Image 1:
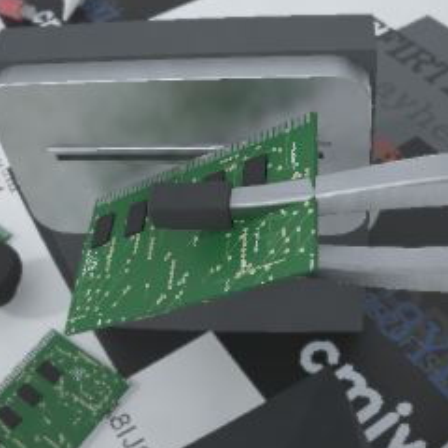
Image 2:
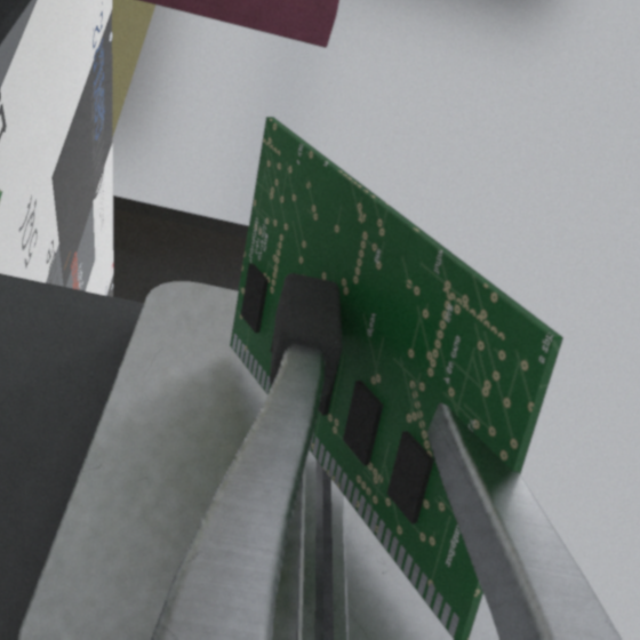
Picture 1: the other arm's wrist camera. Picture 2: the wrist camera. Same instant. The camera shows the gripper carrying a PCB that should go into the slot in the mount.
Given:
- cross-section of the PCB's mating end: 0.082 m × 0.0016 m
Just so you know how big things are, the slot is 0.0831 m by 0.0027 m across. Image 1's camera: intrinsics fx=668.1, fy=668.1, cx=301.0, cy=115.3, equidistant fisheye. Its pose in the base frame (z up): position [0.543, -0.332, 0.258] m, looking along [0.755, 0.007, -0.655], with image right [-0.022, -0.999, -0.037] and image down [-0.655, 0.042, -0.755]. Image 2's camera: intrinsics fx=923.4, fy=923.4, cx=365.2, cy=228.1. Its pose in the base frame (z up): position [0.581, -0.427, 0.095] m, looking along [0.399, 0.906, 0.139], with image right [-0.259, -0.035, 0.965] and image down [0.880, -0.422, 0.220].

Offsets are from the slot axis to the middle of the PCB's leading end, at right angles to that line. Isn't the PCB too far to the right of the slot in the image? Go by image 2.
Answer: Yes

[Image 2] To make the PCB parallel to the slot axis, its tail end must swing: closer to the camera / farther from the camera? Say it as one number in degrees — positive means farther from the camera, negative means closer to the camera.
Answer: 1

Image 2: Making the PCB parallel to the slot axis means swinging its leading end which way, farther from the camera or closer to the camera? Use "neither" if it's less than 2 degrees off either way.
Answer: neither

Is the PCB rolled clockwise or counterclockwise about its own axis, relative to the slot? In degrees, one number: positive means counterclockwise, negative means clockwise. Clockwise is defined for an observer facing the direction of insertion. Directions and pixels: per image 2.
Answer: 28

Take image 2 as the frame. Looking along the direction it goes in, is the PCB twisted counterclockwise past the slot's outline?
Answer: Yes.

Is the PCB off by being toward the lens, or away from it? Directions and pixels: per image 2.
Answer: Toward the lens, 4 mm.

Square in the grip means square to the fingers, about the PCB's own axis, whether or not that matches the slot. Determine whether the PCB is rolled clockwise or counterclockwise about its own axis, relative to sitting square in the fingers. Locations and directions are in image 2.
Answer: counterclockwise

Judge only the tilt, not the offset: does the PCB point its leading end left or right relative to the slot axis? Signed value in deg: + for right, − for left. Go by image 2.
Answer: 4
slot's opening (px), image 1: (184, 156)
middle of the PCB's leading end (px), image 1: (195, 160)
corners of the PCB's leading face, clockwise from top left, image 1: (100, 196), (308, 112), (311, 116), (103, 199)
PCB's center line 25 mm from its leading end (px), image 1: (185, 228)
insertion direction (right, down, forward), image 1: [0.02, -0.66, 0.75]
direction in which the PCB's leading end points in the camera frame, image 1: [0.01, -0.71, 0.71]
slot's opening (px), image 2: (323, 460)
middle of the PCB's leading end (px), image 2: (325, 466)
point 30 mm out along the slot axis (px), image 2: (367, 315)
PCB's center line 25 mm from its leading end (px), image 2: (352, 343)
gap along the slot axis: 1 mm
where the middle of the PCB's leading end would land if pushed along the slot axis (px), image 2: (323, 473)
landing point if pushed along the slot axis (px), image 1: (196, 156)

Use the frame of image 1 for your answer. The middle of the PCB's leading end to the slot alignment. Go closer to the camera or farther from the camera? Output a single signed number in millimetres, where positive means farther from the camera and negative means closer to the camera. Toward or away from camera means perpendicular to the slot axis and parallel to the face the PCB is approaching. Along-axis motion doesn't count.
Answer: 1

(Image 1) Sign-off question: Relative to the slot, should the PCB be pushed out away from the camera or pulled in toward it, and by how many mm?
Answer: Out away from the camera, 1 mm
